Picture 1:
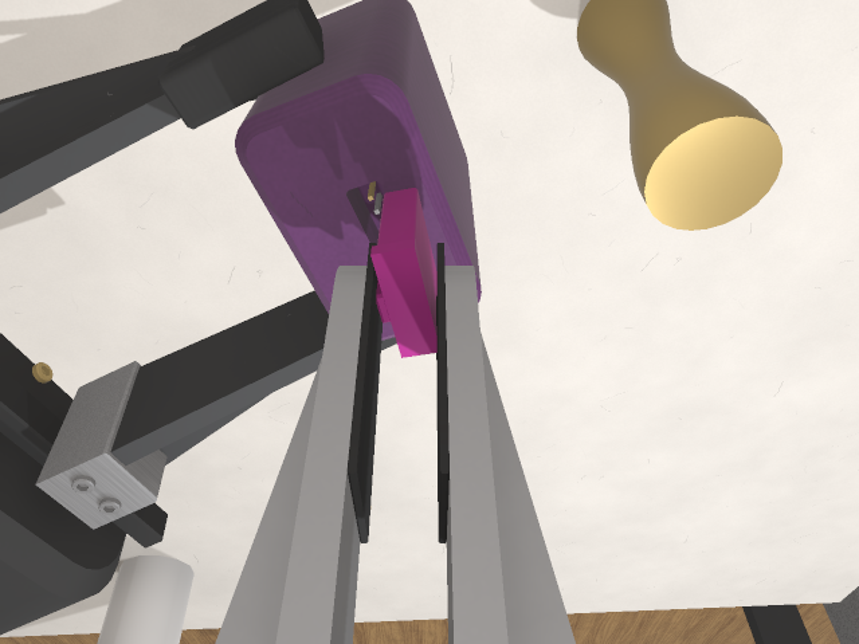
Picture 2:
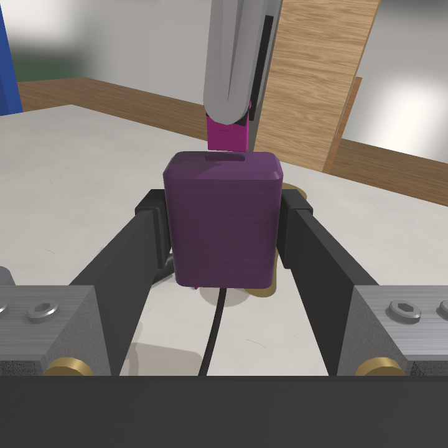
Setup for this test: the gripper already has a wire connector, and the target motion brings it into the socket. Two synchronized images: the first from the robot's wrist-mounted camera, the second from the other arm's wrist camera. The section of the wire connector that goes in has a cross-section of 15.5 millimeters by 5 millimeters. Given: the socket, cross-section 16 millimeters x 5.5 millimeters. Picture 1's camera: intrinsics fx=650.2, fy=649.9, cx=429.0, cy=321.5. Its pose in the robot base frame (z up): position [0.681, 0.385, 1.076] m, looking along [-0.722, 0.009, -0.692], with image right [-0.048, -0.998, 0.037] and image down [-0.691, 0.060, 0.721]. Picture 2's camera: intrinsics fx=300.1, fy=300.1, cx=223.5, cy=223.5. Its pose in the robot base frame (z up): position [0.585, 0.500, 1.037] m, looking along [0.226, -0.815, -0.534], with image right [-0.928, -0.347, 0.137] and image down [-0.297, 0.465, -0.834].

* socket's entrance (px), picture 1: (382, 230)
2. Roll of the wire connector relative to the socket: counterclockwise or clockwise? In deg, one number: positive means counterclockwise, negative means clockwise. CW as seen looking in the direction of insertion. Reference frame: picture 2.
-9
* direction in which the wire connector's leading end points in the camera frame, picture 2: [0.01, 0.85, 0.53]
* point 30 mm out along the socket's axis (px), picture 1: (367, 358)
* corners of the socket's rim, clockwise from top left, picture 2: (205, 155), (245, 156), (245, 161), (203, 160)
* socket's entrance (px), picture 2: (224, 158)
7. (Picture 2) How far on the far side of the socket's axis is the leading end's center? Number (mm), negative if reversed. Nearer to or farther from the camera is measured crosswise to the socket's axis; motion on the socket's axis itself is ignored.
4.4
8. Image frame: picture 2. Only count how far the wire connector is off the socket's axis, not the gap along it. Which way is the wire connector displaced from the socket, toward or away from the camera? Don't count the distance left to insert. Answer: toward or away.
away
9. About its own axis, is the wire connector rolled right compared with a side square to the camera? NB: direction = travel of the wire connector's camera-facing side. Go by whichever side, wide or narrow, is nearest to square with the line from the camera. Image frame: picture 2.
no
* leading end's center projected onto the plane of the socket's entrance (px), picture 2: (227, 154)
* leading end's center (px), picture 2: (227, 149)
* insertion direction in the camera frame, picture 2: [0.01, 0.85, 0.52]
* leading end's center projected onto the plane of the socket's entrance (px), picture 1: (412, 227)
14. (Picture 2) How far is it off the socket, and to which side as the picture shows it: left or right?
1.3 mm to the right
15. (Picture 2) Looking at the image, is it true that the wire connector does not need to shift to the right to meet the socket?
Yes
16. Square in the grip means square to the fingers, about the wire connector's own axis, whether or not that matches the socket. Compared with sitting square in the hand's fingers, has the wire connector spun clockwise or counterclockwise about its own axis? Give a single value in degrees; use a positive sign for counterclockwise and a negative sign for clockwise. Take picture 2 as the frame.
11
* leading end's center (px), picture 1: (411, 235)
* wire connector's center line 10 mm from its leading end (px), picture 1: (409, 271)
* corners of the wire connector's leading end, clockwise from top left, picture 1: (383, 192), (417, 186), (437, 274), (406, 279)
